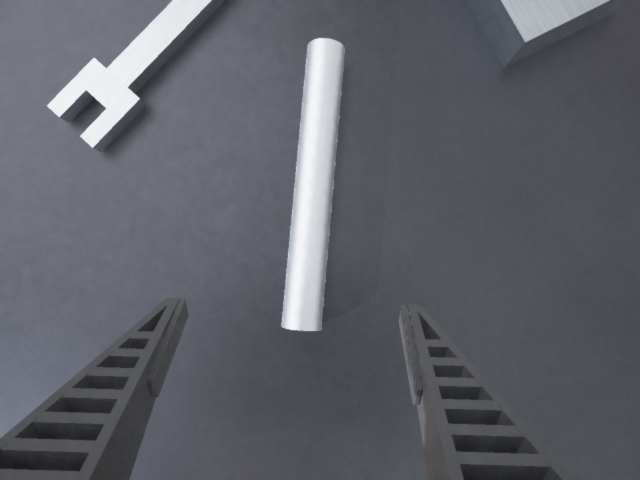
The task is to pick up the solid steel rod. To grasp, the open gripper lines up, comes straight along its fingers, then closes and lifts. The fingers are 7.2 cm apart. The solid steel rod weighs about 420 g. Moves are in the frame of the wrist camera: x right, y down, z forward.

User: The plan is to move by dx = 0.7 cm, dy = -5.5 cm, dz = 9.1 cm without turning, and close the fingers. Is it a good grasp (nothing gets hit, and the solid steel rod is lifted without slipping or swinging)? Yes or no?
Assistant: Yes

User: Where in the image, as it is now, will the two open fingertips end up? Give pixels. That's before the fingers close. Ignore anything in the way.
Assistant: (249, 180) and (382, 183)

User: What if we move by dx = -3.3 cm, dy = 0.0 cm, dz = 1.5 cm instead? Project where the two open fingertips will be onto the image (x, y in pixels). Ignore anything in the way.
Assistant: (110, 300) and (303, 306)

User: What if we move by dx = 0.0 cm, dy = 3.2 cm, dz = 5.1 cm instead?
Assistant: (220, 361) and (379, 366)

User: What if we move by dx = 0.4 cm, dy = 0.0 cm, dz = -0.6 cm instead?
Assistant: (194, 309) and (415, 315)

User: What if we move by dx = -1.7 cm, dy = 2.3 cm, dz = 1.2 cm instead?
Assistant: (150, 365) and (347, 371)
